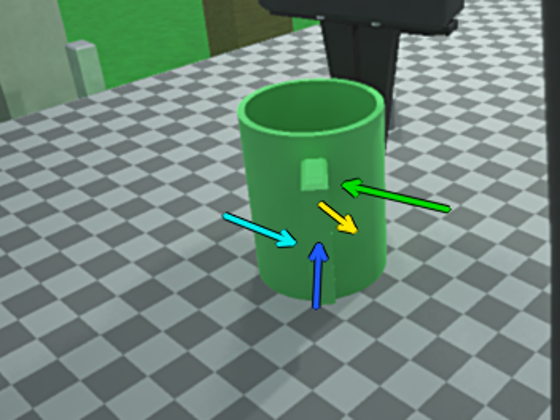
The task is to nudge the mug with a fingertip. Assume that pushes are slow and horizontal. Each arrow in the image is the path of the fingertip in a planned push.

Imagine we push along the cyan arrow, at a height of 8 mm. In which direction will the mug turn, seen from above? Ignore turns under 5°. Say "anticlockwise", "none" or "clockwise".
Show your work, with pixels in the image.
The push goes from [225, 215] to [293, 242].
In the image, it goes mostly right.
The center of mass is at [318, 202]. Projected to the push's height, it's at [322, 254].
The push's line passes through the center of mass.
Pushing right, through the center of mass, slides it with almost no turn.
Answer: none
